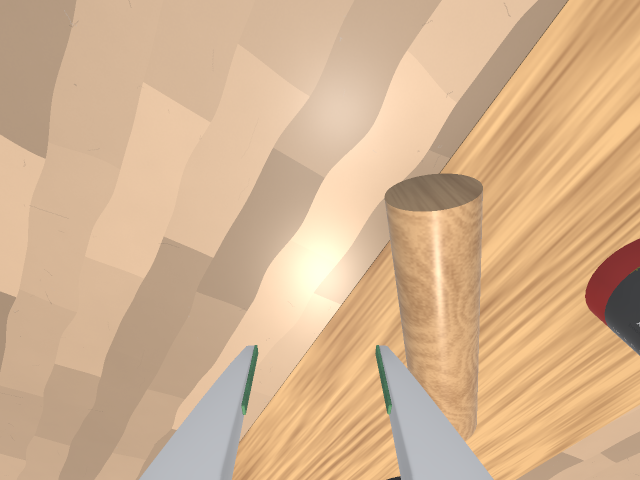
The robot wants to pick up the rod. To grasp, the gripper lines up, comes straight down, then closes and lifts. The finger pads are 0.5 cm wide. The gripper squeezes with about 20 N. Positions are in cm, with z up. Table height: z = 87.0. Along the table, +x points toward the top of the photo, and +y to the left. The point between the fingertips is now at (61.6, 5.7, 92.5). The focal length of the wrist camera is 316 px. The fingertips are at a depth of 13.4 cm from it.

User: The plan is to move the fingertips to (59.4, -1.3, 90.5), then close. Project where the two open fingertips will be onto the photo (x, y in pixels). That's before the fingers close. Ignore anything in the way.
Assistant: (404, 349) and (501, 349)

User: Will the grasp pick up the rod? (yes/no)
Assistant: no

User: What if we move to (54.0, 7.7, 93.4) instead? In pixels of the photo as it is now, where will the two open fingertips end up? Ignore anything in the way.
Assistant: (229, 468) and (326, 468)

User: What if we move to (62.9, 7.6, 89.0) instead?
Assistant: (228, 276) and (328, 276)
